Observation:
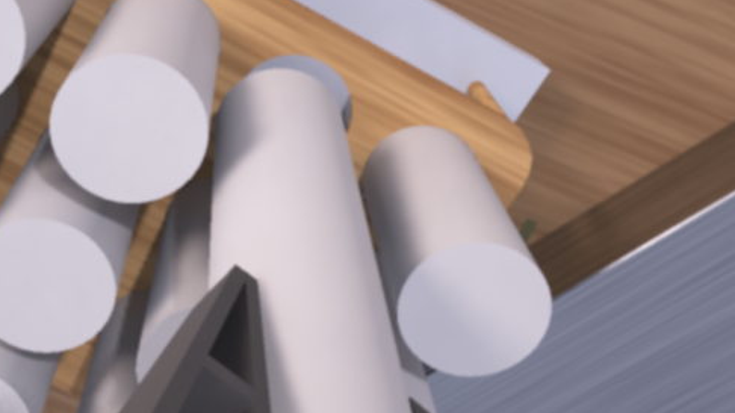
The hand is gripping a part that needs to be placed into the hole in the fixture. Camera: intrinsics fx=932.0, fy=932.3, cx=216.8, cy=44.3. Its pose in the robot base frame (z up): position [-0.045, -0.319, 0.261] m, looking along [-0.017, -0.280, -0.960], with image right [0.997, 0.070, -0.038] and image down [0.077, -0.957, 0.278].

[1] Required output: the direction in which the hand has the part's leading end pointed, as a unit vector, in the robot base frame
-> [-0.03, 0.11, -0.99]

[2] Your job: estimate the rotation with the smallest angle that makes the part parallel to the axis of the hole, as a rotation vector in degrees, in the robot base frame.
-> [-6, -2, 0]

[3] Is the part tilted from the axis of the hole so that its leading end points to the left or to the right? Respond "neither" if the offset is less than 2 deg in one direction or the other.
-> neither

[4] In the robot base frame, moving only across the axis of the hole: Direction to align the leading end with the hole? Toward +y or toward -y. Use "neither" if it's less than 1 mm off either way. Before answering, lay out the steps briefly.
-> Move to the right ≈ 3.4 mm, along [0.98, 0.18, 0.00]
Move further from the camera ≈ 3.2 mm, along [0.18, -0.98, 0.00]
y: 3.4 × 0.18 + 3.2 × -0.98 = -2.5 mm
So: -y

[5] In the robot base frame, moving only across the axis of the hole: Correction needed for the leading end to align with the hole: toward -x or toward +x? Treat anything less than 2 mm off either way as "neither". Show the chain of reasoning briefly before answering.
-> Move to the right ≈ 3.4 mm, along [0.98, 0.18, 0.00]
Move further from the camera ≈ 3.2 mm, along [0.18, -0.98, 0.00]
x: 3.4 × 0.98 + 3.2 × 0.18 = 3.9 mm
So: +x

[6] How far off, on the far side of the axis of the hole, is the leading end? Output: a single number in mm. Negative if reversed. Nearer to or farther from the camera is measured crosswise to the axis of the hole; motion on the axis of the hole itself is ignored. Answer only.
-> -3.2

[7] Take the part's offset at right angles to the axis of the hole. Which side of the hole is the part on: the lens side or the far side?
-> the lens side

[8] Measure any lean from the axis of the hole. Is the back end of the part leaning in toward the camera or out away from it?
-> away

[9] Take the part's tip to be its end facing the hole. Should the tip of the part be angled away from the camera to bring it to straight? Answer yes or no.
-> yes

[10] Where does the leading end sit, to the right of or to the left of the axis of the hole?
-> Left

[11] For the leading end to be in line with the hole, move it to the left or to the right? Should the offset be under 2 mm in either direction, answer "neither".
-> Right
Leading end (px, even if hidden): [278, 124]
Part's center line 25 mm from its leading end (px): [284, 184]
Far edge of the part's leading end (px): [283, 173]
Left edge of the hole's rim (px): [233, 117]
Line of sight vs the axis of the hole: 20 deg
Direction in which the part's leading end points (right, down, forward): [0.02, -0.38, 0.92]
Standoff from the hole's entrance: 15.5 mm
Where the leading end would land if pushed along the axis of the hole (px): [276, 100]
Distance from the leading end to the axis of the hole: 4.7 mm
